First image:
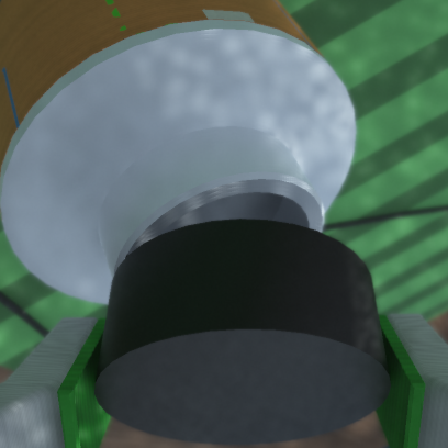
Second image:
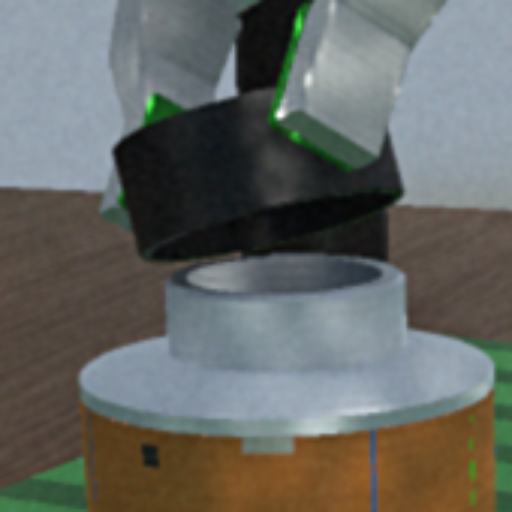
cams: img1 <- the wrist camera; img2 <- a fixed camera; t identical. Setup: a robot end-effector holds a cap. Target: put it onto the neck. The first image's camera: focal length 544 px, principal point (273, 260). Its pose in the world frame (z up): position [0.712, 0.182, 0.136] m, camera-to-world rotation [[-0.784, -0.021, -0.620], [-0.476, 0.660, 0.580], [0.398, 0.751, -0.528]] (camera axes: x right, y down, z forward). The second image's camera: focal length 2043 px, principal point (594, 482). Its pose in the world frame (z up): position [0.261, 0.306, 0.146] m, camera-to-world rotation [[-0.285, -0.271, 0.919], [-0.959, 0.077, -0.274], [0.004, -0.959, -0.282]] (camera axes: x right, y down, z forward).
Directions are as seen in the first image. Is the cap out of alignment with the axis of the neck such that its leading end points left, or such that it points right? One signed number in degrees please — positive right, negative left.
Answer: +21
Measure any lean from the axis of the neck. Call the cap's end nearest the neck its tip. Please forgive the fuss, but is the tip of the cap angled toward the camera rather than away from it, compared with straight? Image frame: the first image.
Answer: No
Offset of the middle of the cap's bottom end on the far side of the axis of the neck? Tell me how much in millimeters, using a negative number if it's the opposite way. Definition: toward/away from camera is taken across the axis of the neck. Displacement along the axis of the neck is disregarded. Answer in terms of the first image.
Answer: +2.2
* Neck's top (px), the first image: (227, 259)
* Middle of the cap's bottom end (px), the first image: (244, 301)
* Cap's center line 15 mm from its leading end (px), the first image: (244, 370)
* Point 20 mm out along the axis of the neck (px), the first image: (264, 339)
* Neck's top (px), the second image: (285, 274)
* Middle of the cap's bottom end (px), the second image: (274, 227)
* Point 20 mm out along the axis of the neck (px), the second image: (281, 170)
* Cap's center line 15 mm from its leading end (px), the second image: (253, 150)
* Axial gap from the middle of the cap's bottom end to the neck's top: 9.4 mm
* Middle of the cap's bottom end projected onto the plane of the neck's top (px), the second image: (276, 276)
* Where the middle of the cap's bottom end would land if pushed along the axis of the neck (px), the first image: (227, 265)
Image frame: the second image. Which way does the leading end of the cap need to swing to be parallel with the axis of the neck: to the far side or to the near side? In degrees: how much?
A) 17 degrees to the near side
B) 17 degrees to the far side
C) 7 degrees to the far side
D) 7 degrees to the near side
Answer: B
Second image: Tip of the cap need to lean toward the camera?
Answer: No
